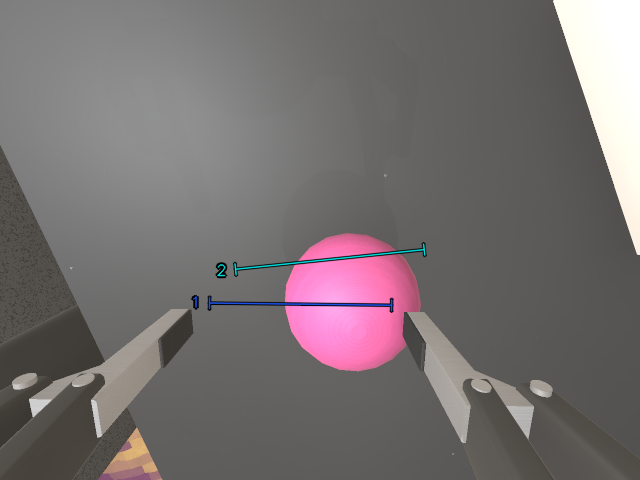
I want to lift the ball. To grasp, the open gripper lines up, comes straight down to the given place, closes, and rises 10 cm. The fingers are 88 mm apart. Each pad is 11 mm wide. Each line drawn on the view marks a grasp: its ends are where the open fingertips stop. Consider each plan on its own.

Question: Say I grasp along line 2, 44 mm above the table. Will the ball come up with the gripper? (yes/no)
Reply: no

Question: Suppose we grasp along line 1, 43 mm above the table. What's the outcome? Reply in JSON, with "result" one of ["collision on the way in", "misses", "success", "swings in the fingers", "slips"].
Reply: {"result": "collision on the way in"}
